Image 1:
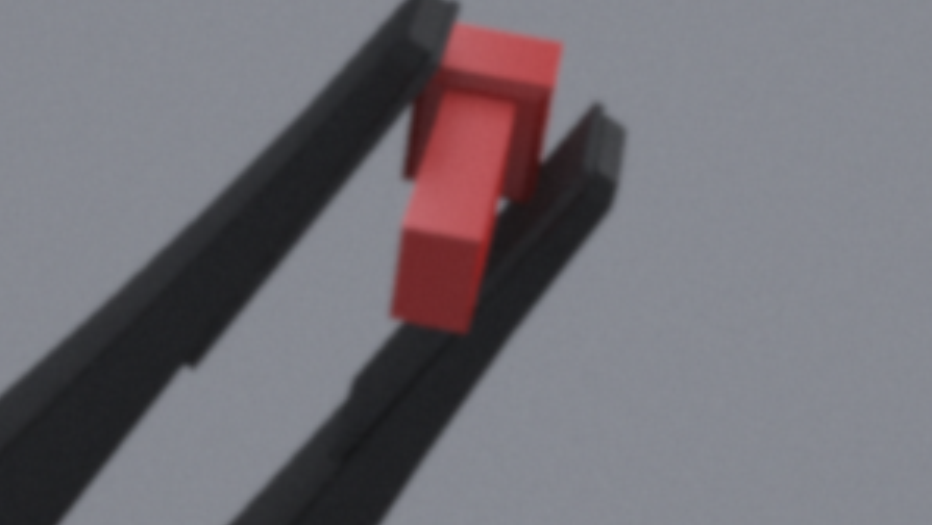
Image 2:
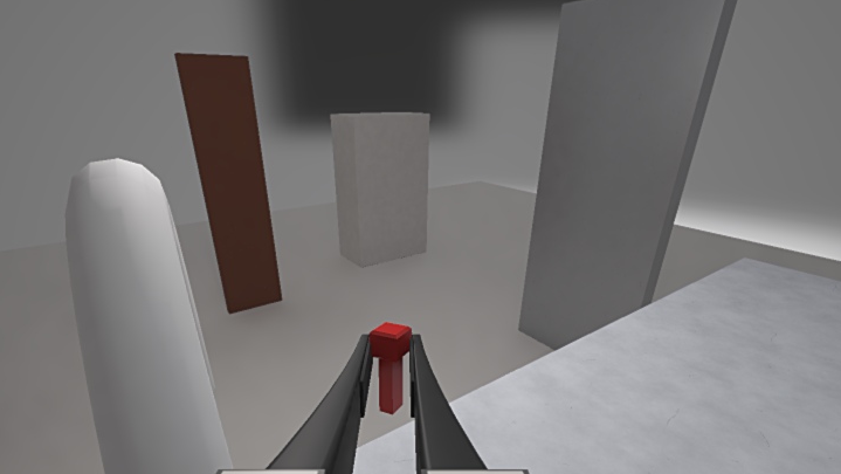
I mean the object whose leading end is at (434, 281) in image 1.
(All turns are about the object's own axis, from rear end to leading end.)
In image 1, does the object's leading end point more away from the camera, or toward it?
Toward
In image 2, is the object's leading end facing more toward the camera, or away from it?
Away
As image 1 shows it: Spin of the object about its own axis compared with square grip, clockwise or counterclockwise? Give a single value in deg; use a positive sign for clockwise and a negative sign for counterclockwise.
-28
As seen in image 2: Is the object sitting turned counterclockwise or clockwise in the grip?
Clockwise
